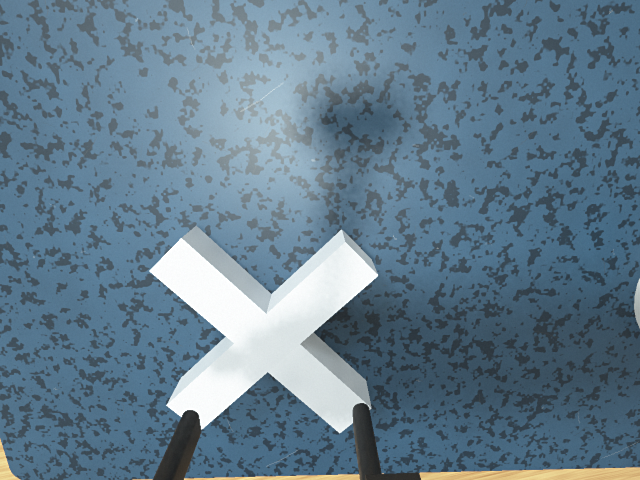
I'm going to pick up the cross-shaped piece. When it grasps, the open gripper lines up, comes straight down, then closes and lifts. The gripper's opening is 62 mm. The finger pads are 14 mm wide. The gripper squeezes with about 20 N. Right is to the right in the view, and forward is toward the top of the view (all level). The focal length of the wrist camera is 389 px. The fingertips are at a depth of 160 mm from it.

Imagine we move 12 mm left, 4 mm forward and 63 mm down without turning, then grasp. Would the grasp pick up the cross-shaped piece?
Yes

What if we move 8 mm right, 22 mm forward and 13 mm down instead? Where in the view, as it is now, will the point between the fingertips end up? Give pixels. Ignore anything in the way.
(295, 352)
